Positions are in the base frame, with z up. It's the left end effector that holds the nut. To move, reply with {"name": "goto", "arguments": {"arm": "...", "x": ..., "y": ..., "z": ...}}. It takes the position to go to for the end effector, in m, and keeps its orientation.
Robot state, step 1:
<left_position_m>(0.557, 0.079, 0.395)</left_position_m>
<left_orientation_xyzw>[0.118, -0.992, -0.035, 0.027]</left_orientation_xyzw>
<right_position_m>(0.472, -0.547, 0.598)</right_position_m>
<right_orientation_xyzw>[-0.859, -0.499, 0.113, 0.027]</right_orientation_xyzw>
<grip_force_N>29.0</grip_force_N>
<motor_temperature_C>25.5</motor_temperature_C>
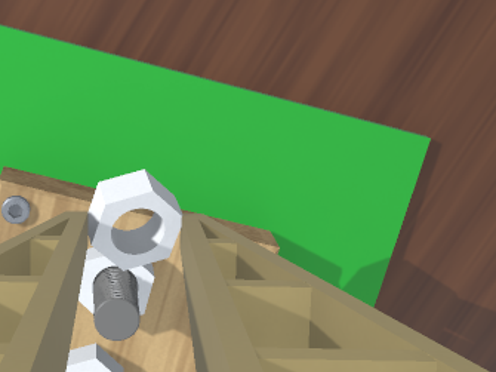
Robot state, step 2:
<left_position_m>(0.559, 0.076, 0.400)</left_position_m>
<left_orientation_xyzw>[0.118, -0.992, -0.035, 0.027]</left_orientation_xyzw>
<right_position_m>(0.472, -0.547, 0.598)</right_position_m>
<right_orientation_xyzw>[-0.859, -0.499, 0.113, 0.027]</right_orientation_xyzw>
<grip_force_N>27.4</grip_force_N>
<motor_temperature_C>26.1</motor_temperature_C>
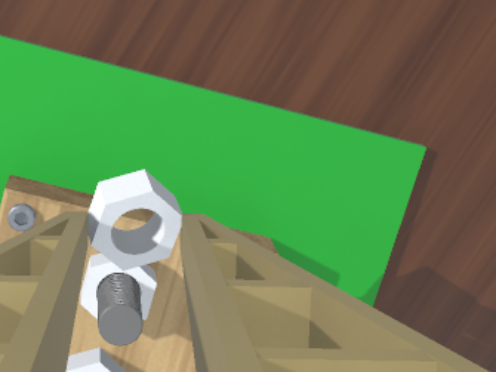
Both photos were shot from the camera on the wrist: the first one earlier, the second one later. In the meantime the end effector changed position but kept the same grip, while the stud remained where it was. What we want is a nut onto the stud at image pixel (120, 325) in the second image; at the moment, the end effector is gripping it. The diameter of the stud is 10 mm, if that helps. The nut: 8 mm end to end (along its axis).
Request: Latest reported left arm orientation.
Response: [0.118, -0.992, -0.035, 0.027]

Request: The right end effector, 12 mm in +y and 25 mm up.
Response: {"name": "goto", "arguments": {"arm": "right", "x": 0.472, "y": -0.535, "z": 0.623}}
